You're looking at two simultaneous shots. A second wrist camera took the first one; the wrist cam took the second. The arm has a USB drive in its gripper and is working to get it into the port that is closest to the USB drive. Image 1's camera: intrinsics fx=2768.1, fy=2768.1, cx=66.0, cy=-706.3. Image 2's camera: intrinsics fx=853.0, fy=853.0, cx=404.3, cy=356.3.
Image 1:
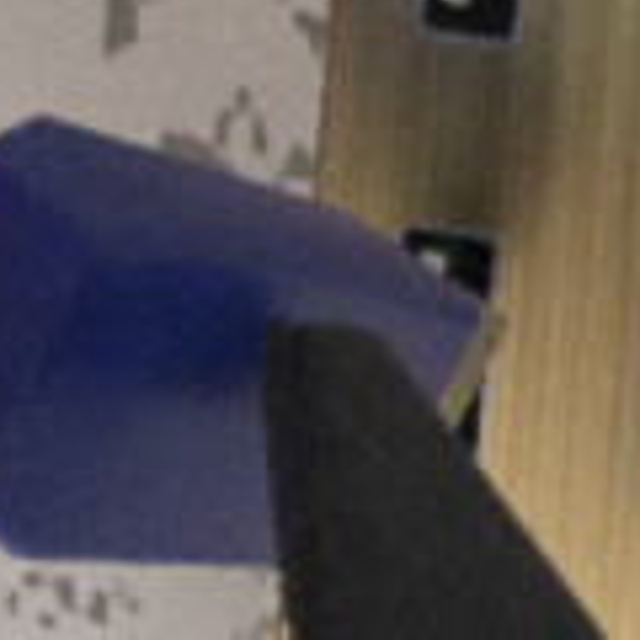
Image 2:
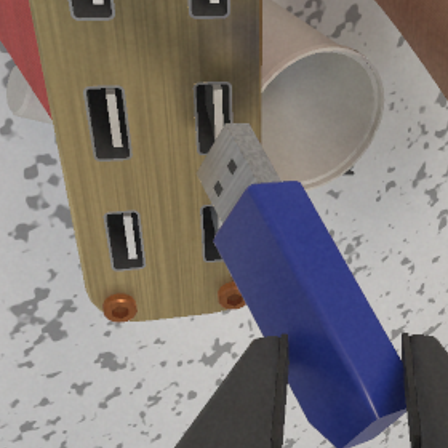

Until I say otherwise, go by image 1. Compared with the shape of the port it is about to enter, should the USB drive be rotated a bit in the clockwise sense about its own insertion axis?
No
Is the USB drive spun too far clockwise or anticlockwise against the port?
clockwise
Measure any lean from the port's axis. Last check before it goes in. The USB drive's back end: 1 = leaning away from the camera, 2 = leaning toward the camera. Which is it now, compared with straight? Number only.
2
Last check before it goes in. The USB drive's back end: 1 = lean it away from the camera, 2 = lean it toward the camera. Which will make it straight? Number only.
1
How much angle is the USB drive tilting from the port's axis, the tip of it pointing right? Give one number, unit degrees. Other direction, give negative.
20.0
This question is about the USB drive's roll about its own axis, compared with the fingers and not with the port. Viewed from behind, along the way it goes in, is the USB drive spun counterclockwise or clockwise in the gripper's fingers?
clockwise
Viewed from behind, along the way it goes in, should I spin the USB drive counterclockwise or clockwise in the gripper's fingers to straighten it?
counterclockwise
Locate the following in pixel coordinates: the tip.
(424, 399)
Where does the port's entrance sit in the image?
(439, 346)
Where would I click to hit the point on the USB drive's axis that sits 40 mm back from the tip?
(87, 340)
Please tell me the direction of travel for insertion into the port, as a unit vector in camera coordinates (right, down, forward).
[0.23, 0.02, 0.97]
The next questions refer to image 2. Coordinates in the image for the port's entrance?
(213, 119)
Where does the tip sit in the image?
(221, 148)
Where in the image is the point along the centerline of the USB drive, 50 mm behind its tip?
(372, 423)
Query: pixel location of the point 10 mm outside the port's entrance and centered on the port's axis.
(223, 155)
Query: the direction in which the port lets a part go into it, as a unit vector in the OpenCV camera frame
[-0.29, -0.73, 0.62]
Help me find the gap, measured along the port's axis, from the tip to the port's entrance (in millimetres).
8 mm
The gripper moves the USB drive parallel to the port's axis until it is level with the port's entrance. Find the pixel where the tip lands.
(213, 119)
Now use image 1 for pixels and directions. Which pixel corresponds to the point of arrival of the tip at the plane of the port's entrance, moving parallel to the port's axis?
(439, 346)
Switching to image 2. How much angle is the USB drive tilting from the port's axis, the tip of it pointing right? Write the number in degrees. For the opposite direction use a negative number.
-12.1
